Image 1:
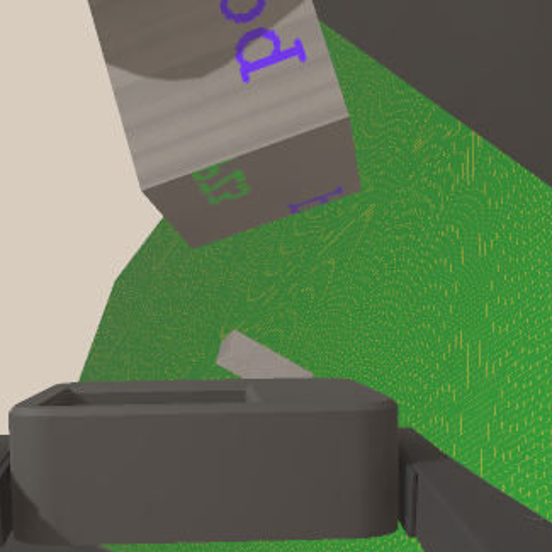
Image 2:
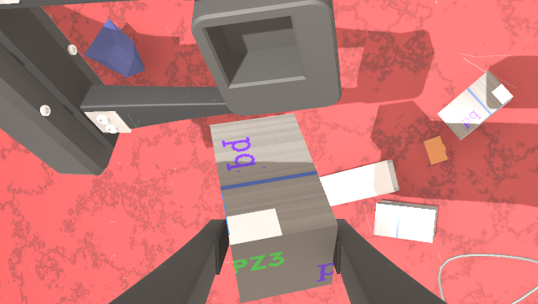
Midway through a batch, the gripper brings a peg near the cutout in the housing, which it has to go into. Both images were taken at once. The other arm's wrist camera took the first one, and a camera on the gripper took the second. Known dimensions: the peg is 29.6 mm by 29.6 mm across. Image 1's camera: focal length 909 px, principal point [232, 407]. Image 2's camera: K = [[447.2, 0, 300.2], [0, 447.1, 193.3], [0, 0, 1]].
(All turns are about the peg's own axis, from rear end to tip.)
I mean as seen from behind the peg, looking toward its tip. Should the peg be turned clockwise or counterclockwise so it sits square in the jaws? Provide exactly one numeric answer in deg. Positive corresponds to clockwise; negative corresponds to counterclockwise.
2
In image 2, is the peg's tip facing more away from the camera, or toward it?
Away
